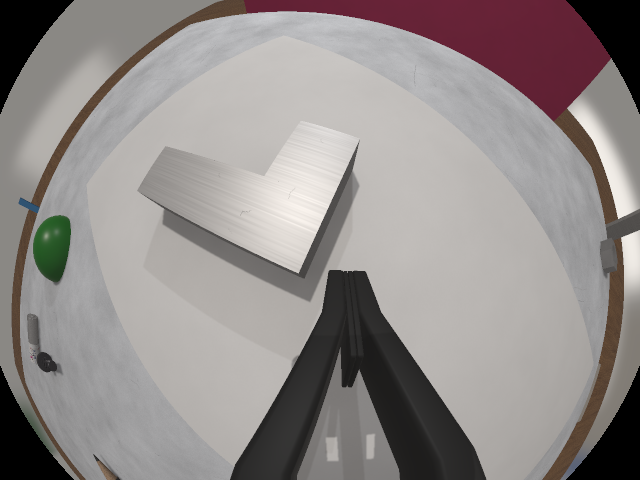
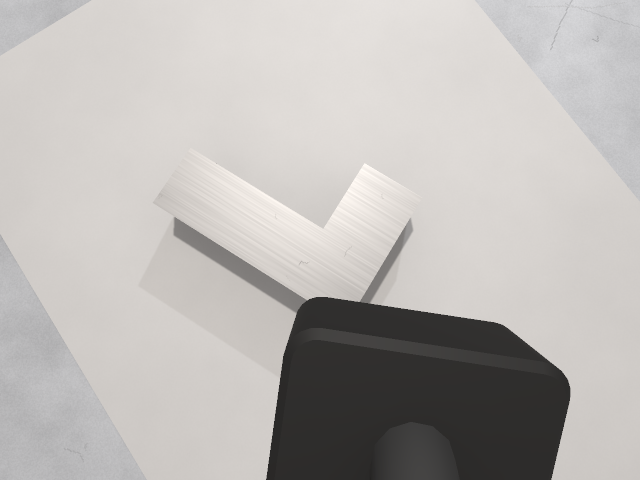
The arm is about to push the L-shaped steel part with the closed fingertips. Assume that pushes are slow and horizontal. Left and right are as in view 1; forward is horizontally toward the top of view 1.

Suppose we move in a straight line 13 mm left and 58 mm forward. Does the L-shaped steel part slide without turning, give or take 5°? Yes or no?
No
